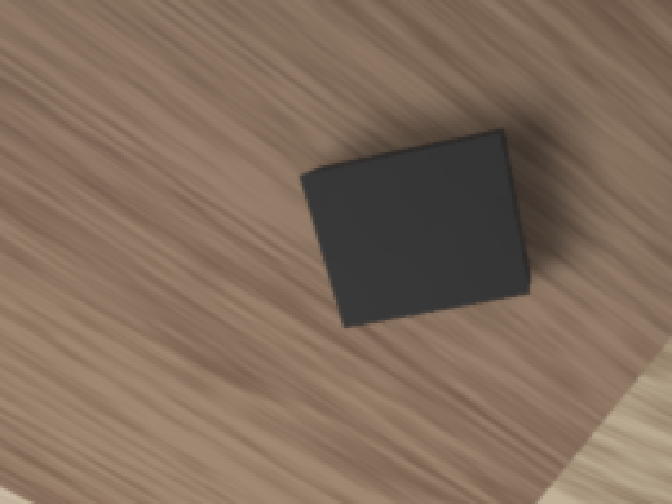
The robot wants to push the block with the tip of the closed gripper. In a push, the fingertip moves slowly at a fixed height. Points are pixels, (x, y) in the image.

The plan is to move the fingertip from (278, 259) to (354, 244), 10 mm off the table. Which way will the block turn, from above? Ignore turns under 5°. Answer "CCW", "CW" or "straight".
straight
